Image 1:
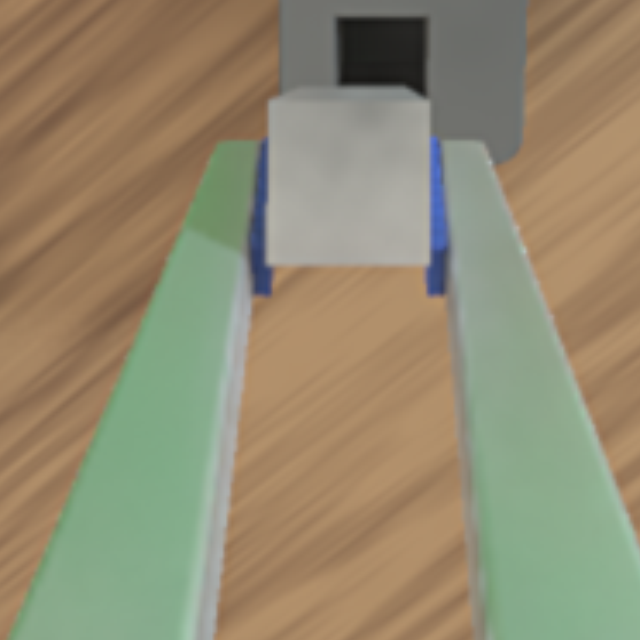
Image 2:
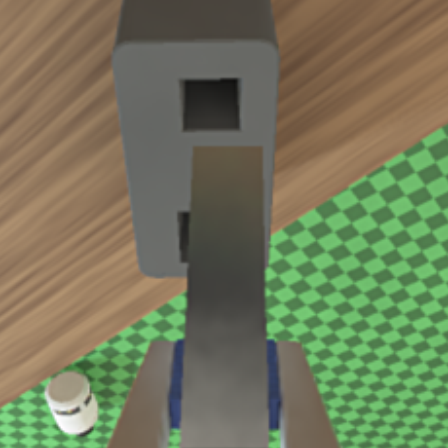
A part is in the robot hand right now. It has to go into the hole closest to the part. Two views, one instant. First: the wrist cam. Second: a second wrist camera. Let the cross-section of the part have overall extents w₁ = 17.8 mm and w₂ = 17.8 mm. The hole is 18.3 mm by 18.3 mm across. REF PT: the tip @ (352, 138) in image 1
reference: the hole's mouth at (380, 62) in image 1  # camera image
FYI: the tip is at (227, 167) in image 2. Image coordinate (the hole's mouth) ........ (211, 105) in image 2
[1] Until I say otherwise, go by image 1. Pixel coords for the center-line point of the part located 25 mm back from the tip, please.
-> (351, 149)
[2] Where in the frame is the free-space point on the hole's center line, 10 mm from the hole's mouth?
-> (379, 76)
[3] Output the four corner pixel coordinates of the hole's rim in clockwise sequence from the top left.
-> (334, 17), (427, 18), (426, 106), (334, 105)
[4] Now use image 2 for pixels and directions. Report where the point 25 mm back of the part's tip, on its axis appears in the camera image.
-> (226, 248)
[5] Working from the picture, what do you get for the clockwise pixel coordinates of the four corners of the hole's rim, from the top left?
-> (180, 79), (241, 78), (240, 129), (182, 130)
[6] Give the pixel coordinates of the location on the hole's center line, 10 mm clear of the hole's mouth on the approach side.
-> (211, 124)
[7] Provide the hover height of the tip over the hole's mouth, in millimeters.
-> 35.5
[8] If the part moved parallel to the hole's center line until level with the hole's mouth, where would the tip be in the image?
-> (224, 95)
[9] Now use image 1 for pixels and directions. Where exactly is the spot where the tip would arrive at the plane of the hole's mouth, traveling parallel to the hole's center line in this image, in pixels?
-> (360, 79)
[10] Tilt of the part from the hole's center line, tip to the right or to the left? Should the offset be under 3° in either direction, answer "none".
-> none
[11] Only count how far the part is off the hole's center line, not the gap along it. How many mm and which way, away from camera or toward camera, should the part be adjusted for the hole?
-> 4.0 mm toward the camera.
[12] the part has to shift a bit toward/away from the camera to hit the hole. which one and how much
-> toward, 4.0 mm
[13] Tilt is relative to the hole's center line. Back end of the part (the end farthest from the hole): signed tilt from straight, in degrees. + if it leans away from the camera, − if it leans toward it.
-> -16°
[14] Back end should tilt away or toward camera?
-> away
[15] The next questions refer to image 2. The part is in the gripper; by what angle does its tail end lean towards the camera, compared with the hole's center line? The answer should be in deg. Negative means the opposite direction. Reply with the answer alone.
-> -16
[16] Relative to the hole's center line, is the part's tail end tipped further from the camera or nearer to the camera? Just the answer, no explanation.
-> Further
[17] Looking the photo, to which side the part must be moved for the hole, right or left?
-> Left
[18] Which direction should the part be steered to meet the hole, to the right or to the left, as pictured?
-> It should be steered to the left.
